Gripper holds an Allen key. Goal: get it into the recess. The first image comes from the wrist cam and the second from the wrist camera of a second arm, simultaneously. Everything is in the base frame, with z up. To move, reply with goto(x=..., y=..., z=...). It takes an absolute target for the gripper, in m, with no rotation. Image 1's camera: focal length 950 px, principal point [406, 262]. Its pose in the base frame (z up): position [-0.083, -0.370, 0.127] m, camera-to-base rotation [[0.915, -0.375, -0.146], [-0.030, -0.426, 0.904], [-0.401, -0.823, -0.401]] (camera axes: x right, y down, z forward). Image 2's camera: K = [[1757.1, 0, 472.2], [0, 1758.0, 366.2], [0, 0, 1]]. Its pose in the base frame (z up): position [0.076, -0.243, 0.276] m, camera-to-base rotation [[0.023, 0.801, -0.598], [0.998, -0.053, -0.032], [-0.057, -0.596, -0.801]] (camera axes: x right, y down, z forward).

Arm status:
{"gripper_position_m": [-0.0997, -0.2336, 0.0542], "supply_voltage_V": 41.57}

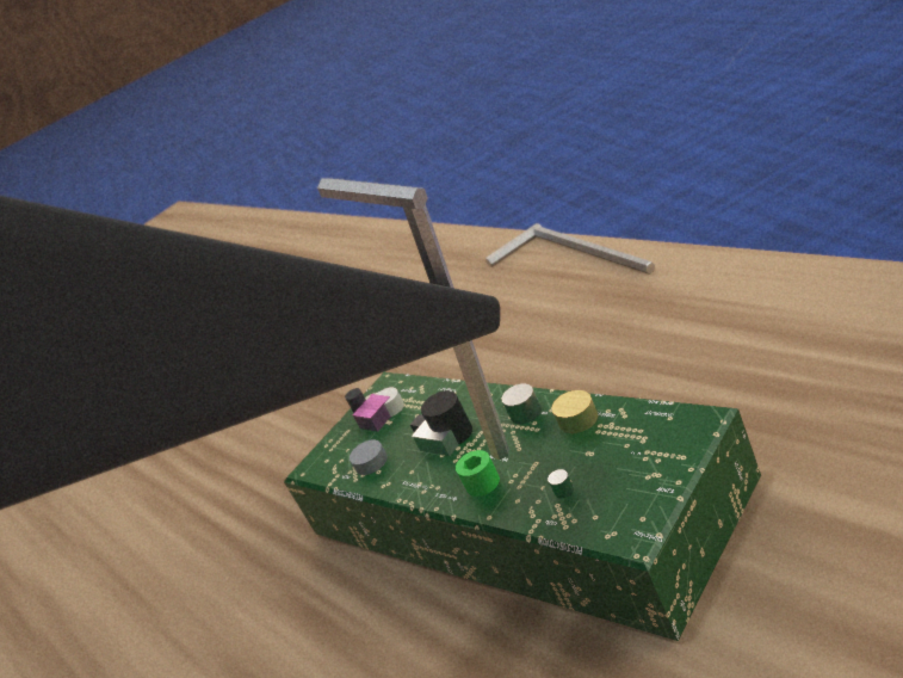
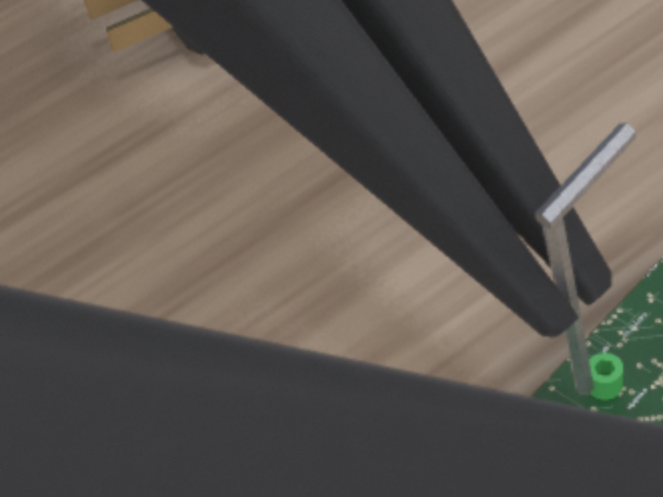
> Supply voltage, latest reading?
41.57 V
